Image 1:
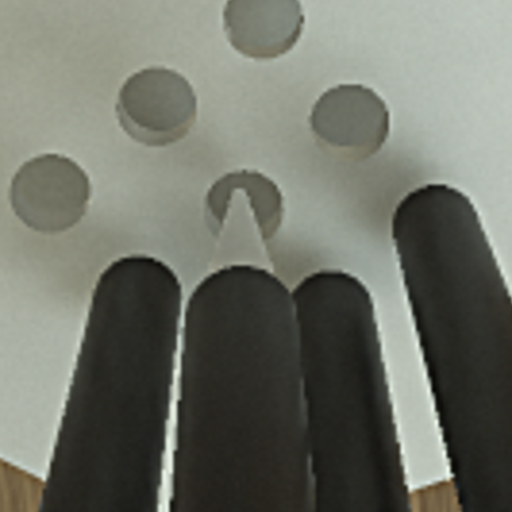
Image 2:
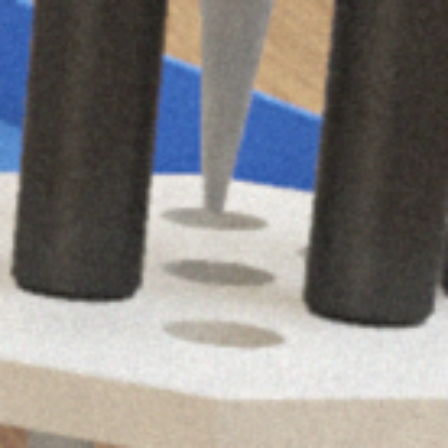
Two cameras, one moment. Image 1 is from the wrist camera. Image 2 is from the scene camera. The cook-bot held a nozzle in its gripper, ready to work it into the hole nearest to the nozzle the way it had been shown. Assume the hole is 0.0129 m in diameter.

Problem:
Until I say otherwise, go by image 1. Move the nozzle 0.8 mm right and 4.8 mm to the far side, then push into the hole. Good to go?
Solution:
Yes. It's already straight, so go ahead.
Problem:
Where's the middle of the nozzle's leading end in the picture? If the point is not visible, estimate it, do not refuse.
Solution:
(239, 195)
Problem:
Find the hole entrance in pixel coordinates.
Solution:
(244, 209)
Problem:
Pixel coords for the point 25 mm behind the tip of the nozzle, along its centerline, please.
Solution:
(240, 271)
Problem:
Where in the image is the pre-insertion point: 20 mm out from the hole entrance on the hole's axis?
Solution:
(242, 269)
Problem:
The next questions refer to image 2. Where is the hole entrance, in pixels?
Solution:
(218, 272)
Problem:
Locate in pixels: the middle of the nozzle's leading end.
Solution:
(212, 211)
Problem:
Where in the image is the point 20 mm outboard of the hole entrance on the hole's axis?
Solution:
(237, 91)
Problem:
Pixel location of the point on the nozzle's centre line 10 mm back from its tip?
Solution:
(223, 121)
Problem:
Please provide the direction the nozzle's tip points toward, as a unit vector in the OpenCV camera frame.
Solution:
[-0.10, 0.95, 0.30]
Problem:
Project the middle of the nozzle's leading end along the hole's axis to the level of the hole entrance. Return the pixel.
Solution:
(207, 263)
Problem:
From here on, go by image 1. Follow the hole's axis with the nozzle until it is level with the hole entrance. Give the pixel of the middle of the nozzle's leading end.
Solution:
(239, 180)
